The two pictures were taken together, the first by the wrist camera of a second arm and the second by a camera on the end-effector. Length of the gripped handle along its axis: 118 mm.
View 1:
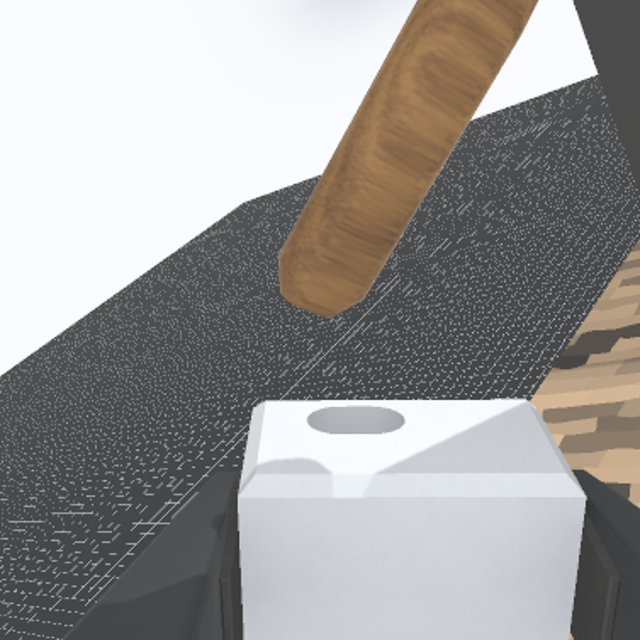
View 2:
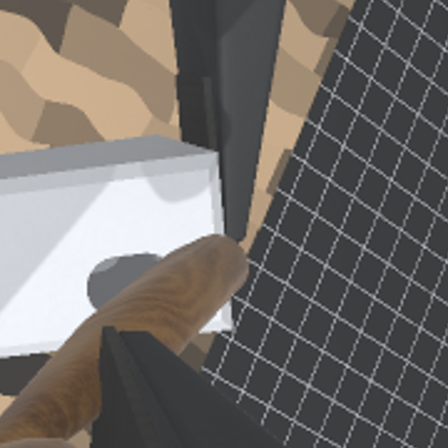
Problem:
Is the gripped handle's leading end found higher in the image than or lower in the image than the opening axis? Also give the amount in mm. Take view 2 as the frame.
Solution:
Higher, 6.3 mm
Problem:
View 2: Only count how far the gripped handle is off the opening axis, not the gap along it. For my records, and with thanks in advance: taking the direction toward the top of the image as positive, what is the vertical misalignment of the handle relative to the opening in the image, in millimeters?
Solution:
+6.3 mm
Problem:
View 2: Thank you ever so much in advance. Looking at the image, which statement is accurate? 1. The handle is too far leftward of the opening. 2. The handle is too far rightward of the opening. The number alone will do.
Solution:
2
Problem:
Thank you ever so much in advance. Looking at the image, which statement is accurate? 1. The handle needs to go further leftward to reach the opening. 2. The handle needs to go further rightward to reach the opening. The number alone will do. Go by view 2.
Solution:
1
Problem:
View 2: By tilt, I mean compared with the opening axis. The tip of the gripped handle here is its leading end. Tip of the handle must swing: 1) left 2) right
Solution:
1
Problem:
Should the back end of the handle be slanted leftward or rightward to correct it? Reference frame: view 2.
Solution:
It should be slanted rightward.
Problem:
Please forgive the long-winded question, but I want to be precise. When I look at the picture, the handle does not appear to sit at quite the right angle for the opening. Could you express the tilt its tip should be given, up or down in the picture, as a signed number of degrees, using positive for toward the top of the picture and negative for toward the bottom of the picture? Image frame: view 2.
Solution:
-4°
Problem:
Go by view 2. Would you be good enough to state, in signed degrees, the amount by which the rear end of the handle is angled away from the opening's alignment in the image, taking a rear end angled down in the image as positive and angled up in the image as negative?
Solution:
+4°
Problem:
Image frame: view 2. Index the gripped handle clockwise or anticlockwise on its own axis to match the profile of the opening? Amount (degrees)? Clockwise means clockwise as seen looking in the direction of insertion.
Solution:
Clockwise, 24°
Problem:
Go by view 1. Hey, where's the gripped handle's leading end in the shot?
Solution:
x=306, y=304
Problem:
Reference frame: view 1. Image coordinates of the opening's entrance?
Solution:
x=355, y=419
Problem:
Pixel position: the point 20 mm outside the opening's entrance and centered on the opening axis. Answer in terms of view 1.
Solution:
x=357, y=277
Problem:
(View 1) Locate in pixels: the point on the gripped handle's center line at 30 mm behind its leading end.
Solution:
x=435, y=78
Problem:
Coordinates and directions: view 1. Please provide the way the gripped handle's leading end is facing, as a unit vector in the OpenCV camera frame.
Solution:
[-0.48, 0.81, 0.34]
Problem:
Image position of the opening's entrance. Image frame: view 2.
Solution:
x=132, y=285
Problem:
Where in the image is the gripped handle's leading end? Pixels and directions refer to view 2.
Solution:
x=209, y=265
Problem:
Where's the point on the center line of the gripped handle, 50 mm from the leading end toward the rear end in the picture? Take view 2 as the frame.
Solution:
x=94, y=371
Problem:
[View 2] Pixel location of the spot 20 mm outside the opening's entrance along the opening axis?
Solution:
x=168, y=314
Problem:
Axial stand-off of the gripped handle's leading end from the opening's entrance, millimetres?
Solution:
18.1 mm
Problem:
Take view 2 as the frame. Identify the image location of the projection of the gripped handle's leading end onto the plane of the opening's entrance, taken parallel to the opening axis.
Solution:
x=172, y=243
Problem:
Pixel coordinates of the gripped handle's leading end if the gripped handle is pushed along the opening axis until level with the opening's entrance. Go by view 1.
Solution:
x=307, y=437
